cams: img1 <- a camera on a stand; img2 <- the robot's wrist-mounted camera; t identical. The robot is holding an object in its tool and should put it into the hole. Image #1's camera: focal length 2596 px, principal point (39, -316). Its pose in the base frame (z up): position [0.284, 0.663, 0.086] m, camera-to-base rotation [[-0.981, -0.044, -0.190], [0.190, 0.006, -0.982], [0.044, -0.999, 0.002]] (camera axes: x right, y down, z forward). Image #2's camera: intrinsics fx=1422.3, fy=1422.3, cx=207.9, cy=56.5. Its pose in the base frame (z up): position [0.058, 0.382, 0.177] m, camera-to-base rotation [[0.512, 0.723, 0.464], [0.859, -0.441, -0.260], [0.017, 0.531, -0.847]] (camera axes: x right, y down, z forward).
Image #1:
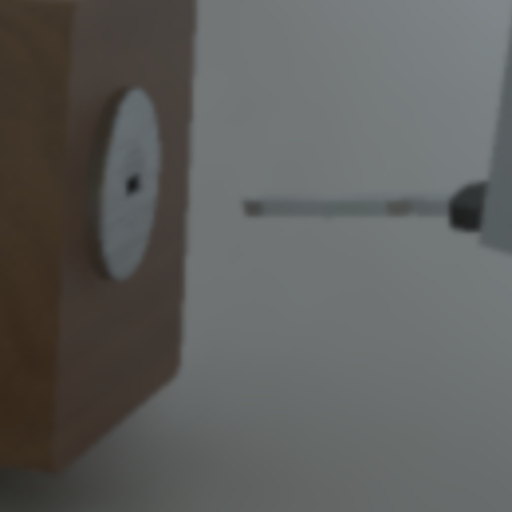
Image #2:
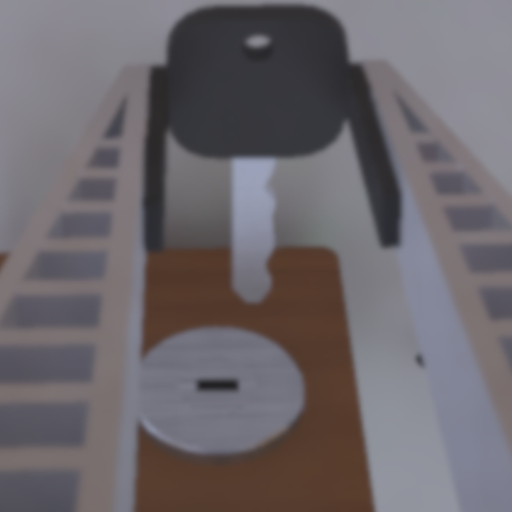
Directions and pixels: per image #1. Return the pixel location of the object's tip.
(244, 206)
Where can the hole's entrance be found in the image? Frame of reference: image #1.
(132, 185)
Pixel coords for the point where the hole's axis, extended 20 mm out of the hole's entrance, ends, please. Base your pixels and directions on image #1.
(269, 200)
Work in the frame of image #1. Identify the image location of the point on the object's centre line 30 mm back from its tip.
(461, 205)
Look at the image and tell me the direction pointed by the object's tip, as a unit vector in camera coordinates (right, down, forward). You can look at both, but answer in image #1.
[-0.94, 0.07, 0.33]
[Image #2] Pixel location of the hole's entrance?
(217, 385)
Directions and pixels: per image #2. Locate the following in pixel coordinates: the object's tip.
(253, 296)
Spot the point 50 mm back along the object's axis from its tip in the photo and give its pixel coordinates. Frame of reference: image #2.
(257, 29)
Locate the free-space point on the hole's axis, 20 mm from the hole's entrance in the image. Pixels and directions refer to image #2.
(216, 287)
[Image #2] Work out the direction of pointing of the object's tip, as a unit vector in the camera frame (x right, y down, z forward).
[0.01, 0.78, 0.62]
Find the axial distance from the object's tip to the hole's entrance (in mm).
18.0 mm
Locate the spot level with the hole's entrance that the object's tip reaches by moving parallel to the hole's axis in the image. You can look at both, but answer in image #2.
(252, 384)
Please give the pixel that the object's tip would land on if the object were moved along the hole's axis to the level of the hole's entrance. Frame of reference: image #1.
(120, 192)
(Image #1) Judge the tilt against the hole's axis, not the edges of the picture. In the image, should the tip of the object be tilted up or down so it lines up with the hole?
up
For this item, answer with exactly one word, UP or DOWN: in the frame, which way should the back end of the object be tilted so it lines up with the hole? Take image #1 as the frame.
DOWN
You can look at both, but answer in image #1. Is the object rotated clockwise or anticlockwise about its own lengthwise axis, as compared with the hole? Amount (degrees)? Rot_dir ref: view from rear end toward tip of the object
0.0°
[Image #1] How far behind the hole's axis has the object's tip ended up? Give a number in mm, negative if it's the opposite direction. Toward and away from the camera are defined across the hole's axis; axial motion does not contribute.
-5.4
